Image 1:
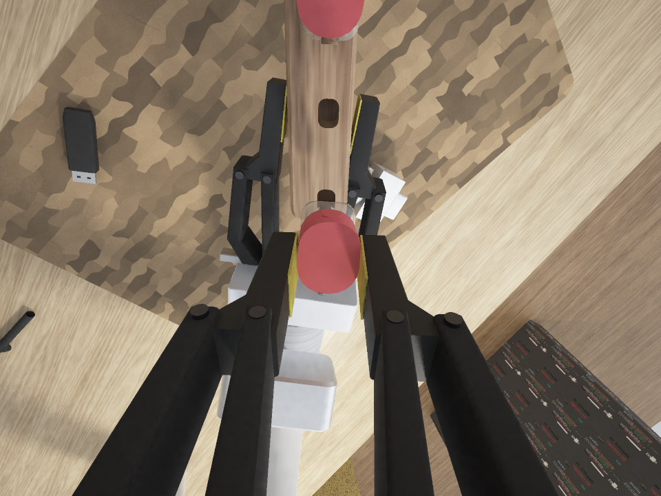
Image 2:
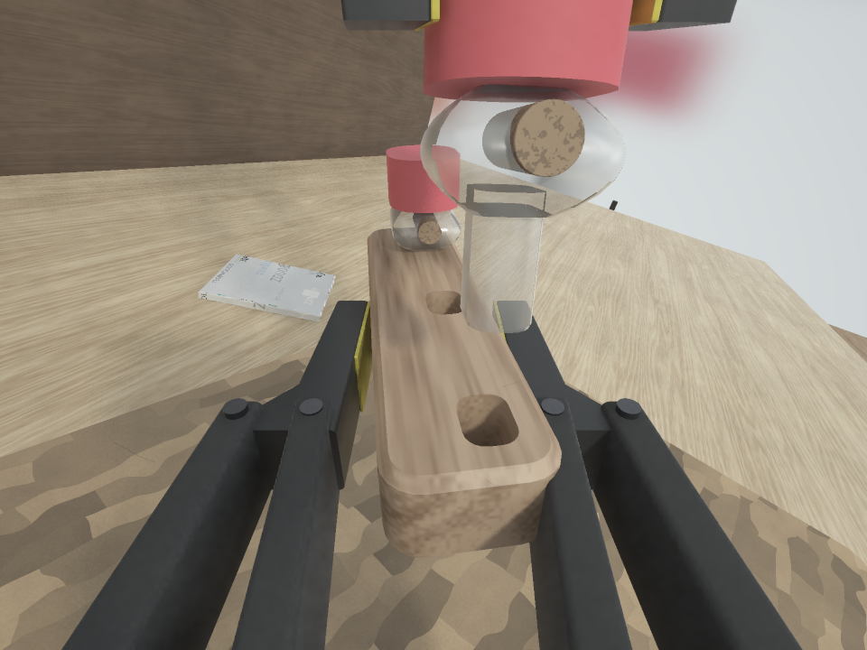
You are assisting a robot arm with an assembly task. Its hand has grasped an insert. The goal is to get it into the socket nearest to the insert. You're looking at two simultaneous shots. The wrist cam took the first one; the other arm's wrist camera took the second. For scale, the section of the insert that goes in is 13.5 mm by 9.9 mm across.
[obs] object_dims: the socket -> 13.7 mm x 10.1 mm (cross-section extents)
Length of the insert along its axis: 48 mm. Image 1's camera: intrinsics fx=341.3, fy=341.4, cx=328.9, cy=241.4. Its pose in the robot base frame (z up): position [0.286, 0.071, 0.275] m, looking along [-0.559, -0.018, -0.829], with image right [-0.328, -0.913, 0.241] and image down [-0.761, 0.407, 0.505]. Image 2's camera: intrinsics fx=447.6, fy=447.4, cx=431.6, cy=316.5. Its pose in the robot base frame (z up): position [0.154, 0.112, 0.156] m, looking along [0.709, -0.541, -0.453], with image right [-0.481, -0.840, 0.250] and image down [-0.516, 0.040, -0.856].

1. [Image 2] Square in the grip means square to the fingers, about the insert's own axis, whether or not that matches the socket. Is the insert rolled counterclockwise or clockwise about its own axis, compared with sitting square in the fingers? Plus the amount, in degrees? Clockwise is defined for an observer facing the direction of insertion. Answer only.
Clockwise, 2°
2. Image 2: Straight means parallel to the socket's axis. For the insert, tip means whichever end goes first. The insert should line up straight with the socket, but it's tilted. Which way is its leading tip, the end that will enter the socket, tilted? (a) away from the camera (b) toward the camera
b
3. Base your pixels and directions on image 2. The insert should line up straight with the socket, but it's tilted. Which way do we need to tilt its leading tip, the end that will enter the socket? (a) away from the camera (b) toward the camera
a
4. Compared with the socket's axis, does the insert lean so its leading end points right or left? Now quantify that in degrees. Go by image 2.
Left, 1°
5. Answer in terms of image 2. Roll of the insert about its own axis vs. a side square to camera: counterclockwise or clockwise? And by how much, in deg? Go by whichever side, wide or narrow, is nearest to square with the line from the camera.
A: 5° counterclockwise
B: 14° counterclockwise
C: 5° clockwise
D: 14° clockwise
B
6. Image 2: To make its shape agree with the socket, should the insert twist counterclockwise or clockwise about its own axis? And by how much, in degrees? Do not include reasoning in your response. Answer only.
Counterclockwise, 3°
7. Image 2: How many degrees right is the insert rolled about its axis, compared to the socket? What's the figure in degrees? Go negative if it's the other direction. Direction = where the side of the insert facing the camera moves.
-3
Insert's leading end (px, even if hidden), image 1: (325, 218)
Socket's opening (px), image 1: (326, 201)
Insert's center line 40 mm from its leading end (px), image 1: (328, 250)
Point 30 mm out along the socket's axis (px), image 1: (324, 226)
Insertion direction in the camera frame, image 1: [0.02, -0.51, 0.86]
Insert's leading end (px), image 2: (493, 317)
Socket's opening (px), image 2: (486, 418)
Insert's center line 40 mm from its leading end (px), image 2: (518, 24)
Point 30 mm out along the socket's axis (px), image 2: (497, 266)
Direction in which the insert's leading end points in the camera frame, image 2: [-0.03, 0.93, 0.36]
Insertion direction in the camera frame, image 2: [0.00, 0.87, 0.50]
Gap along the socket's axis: 21.4 mm
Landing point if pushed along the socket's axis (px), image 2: (486, 418)
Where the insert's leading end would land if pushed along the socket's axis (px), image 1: (326, 201)
